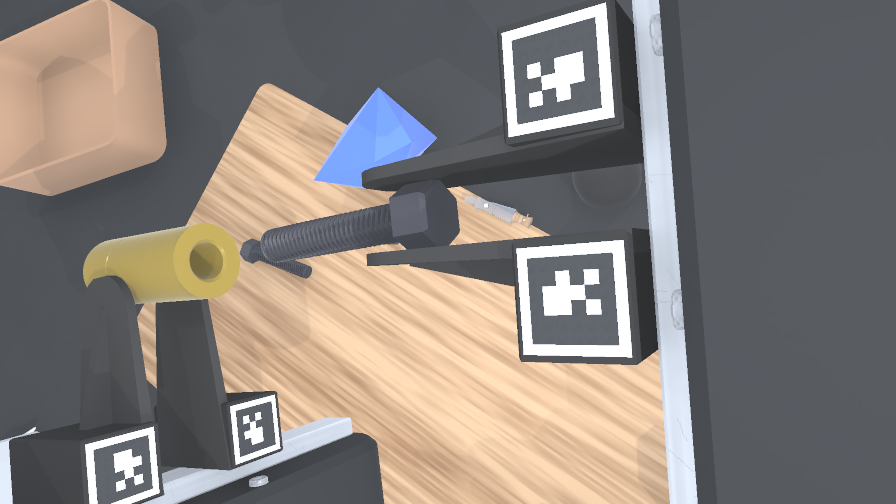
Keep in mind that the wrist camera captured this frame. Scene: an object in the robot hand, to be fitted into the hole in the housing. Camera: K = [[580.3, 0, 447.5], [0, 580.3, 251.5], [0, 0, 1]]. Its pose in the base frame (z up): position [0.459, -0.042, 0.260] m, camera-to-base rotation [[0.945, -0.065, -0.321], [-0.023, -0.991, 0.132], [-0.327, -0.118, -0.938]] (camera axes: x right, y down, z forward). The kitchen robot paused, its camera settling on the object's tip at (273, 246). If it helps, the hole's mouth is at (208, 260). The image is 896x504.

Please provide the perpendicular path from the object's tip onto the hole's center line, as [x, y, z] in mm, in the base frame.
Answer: [-0.5, -1.9, 2.3]
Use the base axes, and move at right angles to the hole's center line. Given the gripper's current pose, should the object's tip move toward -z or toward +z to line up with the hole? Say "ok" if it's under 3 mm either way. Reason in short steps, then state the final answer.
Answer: Move toward the bottom of the picture ≈ 1.4 mm, along [0.05, -0.98, -0.20]
Move further from the camera ≈ -2.8 mm, along [0.22, 0.21, -0.95]
z: 1.4 × -0.2 + -2.8 × -0.95 = 2.4 mm
So: ok
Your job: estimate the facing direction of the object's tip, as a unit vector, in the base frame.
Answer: [-0.97, -0.04, -0.24]
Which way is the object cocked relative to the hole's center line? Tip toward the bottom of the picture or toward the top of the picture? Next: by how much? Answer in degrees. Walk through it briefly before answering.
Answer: Tip at (273, 246)
30 mm back along its center line: (374, 226)
If it were straight, that would be at (376, 232)
The difference has a component of 5.9 px toward the top of the picture
At about 4.99 px/mm, that's 5.9 / 4.99 = 1.2 mm
Its back end leans asin(1.2 / 30) = 2° that way, so its tip points toward the bottom of the picture
So: 2° down
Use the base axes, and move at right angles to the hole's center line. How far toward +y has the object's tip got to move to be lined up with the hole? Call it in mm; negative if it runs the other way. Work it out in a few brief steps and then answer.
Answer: Move toward the bottom of the picture ≈ 1.4 mm, along [0.05, -0.98, -0.20]
Move further from the camera ≈ -2.8 mm, along [0.22, 0.21, -0.95]
y: 1.4 × -0.98 + -2.8 × 0.21 = -2.0 mm
So: -2.0
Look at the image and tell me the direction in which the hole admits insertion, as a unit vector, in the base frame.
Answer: [-0.98, 0.00, -0.22]
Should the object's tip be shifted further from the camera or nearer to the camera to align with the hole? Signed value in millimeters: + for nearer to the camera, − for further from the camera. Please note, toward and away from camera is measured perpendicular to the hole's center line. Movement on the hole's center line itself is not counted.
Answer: 2.8
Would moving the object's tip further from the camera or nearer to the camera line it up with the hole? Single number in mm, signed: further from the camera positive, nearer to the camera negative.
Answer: -2.8
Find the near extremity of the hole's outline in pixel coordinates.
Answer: (191, 263)
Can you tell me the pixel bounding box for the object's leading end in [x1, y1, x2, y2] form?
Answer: [259, 229, 286, 262]
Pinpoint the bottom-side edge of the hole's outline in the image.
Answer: (211, 279)
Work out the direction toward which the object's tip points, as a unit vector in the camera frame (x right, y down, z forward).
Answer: [-0.84, 0.13, 0.53]
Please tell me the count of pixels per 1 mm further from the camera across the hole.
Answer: 3.6
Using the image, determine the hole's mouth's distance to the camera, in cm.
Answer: 15.2 cm
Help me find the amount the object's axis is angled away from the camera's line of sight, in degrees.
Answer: 42
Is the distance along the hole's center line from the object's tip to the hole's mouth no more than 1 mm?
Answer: No
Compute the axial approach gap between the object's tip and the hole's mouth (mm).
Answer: 19.9
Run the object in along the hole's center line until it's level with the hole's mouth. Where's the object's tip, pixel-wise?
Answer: (217, 253)
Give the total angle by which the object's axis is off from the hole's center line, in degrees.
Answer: 2
